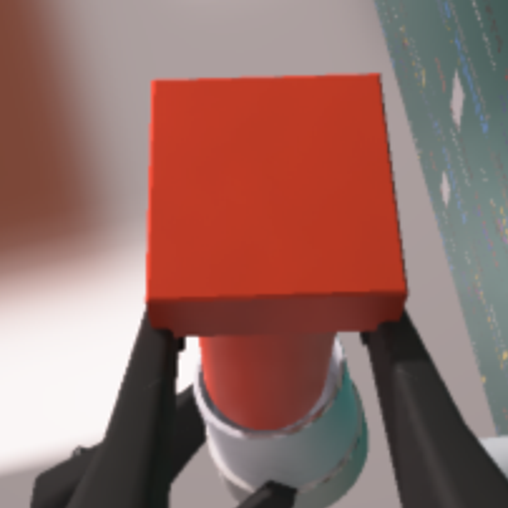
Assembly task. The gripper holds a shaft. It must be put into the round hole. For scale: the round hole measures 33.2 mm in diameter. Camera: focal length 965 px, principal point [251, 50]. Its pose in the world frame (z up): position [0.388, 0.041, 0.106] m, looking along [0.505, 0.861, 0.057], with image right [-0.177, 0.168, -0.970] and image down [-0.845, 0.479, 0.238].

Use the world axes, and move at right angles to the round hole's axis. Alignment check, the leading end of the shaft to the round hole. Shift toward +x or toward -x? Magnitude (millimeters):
+x, 3.0 mm
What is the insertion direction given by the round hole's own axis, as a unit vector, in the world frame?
[-0.41, 0.91, 0.03]
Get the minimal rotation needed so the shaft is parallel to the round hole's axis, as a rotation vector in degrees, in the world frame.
[-8, -4, 21]
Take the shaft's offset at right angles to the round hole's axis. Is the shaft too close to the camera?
Yes.
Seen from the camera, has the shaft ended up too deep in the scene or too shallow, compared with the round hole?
Too shallow
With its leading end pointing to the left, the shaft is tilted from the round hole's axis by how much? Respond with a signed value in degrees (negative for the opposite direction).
5
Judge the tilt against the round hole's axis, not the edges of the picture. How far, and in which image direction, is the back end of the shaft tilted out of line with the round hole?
5° to the right
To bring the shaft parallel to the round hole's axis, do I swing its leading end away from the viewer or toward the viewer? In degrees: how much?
Toward, 22°
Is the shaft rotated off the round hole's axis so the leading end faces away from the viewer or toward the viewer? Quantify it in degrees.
Away, 22°
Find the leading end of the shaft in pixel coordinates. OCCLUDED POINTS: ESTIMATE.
[265, 368]
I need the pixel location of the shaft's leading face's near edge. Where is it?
[279, 421]
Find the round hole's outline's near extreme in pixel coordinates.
[287, 429]
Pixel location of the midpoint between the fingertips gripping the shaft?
[266, 247]
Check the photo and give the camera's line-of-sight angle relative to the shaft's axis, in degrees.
16°
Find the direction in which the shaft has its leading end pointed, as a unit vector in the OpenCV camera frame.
[0.00, 0.56, 0.83]
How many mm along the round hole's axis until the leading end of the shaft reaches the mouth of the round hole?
4.6 mm
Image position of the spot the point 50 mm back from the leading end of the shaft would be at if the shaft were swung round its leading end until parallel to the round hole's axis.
[217, 215]
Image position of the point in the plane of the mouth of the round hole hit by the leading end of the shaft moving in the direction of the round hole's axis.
[269, 380]
